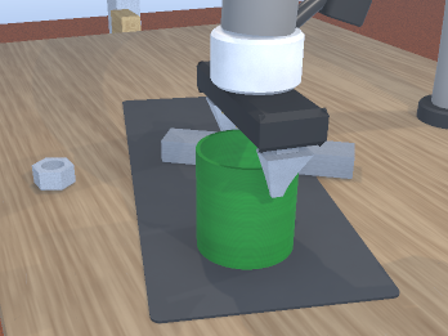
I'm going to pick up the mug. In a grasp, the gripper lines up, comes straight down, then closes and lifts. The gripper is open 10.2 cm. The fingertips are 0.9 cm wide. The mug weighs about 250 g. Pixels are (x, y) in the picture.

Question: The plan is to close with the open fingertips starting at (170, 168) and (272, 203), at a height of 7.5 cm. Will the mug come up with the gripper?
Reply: No
